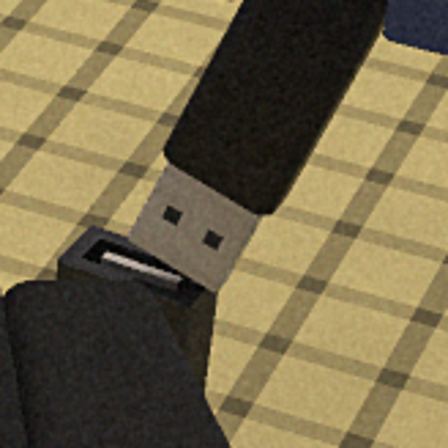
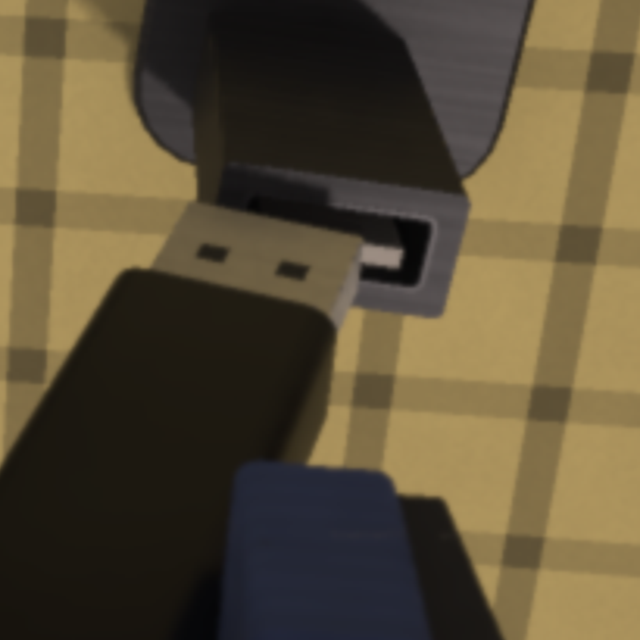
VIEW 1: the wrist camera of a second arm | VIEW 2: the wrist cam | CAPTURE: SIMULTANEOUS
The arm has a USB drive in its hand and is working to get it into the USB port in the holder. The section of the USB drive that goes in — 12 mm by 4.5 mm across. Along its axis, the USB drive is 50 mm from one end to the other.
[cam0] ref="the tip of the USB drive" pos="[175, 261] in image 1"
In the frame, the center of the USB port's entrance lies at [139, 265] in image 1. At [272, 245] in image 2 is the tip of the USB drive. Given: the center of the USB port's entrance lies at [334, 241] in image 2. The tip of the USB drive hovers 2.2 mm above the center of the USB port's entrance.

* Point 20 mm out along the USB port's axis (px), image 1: [156, 114]
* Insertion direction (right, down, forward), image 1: [-0.03, 0.85, 0.52]
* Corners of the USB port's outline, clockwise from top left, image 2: [249, 194], [434, 221], [418, 288], [235, 261]
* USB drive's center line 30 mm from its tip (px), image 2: [129, 526]
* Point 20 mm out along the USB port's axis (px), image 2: [365, 379]
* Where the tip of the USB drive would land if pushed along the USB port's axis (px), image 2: [270, 232]
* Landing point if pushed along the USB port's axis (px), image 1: [173, 277]

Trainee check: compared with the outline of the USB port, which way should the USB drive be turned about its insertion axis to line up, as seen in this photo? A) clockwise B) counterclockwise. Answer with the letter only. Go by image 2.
A

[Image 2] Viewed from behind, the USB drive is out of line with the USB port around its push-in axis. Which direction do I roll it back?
Clockwise

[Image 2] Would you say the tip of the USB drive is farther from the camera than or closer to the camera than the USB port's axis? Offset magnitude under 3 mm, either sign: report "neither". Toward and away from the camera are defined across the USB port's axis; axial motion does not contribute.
neither

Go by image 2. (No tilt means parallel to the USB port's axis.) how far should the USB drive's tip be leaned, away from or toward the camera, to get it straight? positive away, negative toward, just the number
+5°

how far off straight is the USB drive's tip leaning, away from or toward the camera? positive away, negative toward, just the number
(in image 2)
-5°

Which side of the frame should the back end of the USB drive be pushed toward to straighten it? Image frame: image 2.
Right

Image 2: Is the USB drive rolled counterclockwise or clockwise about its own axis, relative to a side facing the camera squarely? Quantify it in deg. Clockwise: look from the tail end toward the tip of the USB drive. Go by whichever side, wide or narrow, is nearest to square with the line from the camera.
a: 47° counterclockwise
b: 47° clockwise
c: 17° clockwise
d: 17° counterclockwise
d
